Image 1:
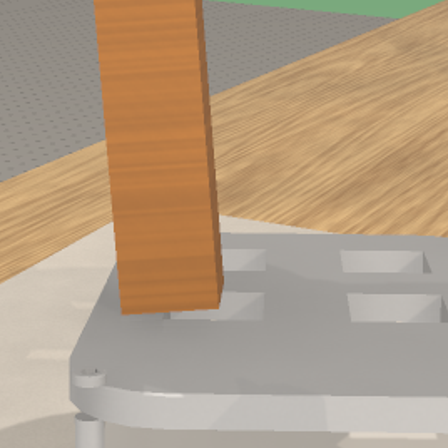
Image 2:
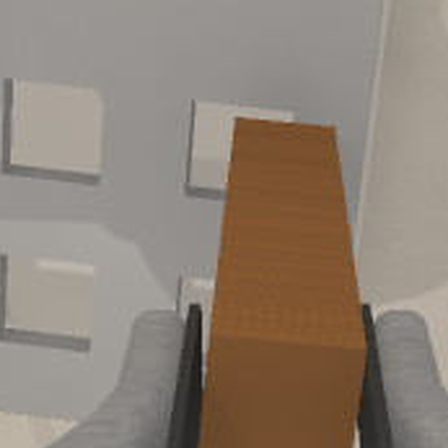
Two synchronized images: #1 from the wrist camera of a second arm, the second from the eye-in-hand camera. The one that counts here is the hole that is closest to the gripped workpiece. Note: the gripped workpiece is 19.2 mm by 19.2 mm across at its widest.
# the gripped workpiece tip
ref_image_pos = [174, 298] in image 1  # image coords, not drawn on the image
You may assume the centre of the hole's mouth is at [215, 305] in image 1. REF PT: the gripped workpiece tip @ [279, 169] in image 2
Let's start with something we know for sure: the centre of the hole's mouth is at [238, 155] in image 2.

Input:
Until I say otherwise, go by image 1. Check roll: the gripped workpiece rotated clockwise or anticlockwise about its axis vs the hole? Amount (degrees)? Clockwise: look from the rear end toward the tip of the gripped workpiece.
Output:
0°
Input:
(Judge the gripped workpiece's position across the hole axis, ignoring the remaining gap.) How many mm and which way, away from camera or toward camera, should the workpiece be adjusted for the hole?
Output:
2.1 mm toward the camera.
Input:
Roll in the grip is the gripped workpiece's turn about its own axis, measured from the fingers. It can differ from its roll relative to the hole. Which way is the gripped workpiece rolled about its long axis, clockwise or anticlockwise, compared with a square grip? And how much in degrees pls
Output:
6° clockwise
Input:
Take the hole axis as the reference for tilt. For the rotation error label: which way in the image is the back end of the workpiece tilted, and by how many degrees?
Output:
Left, 5°
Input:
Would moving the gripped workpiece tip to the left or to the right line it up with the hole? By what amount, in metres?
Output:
0.0082 m right
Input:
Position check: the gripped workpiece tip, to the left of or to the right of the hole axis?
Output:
Left
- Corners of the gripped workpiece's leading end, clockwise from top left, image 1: [133, 288], [224, 282], [218, 308], [121, 315]
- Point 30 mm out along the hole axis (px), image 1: [215, 159]
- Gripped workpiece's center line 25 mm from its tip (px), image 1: [164, 177]
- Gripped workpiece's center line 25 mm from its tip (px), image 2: [279, 218]
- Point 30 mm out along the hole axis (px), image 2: [218, 212]
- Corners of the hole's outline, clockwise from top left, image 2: [192, 100], [293, 112], [283, 208], [184, 196]
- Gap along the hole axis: 0.0009 m
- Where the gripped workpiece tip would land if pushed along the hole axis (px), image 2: [280, 167]
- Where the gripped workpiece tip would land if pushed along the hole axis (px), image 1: [174, 302]
